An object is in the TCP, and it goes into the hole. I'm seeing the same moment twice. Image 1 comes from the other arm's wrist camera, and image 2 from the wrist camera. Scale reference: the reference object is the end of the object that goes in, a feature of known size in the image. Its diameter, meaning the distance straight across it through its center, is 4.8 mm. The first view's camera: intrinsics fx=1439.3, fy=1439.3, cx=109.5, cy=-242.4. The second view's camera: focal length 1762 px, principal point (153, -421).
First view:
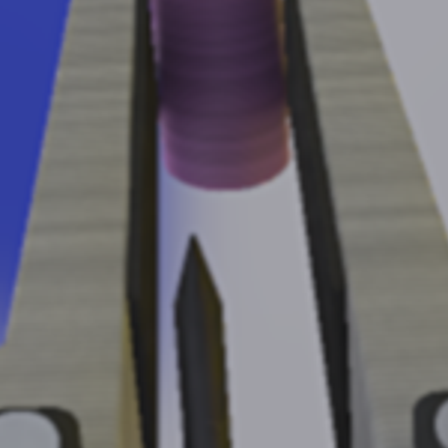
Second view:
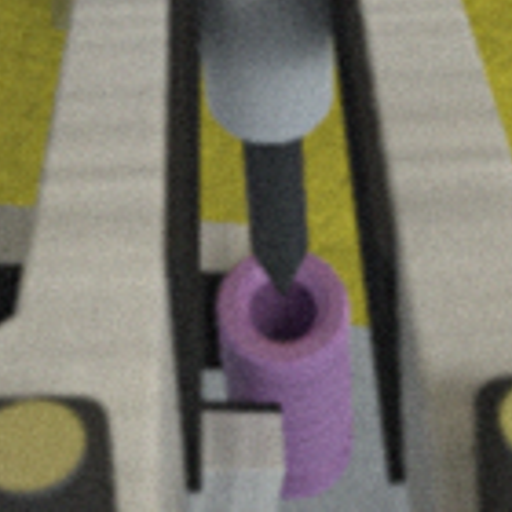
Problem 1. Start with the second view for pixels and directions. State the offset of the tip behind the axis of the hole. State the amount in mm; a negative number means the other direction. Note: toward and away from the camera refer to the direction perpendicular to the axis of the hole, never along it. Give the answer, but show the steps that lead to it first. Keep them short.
The second view: tip at (282, 293), hole at (282, 303)
The first view: tip at (193, 235), hole at (227, 161)
Let g be the gap along the axis, d the offset away from the second view's camera, and s the offset to the right in the second view
s ≈ 0.1 mm
In the second view it looks 0.8 mm out along the axis: 0.52 g + 0.85 d = 0.8
In the first view it looks 6.4 mm out along the axis: 0.88 g - 0.47 s = 6.4
Solving: g = 7.3 mm, d = -3.5 mm
Answer: -3.5

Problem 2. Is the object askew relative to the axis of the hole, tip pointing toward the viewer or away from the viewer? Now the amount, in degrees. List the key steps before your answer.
If it were straight, the object would be seen about 32° from end-on
It's seen about 31° from end-on
Its back end leans 32 - 31 = 1° toward the viewer, so its tip points away from the viewer
Answer: Away, 1°

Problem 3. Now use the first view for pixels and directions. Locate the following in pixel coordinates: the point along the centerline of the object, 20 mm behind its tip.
(206, 424)

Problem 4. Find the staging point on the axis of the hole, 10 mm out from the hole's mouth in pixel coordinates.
(233, 260)

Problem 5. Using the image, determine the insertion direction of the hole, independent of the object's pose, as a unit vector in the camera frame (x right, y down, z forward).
[-0.08, -0.97, -0.21]

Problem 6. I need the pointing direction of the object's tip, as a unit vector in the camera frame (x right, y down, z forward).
[-0.07, -0.97, -0.21]

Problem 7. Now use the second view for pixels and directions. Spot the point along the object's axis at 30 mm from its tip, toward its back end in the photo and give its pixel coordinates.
(267, 65)

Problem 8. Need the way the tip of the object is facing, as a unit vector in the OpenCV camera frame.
[0.08, 0.80, 0.59]

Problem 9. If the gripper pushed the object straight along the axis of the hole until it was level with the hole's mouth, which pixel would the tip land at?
(286, 341)

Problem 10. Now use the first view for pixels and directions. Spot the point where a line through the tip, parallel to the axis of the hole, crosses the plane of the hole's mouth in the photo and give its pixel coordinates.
(187, 163)

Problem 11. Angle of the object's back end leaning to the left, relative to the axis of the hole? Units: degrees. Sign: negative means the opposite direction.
0
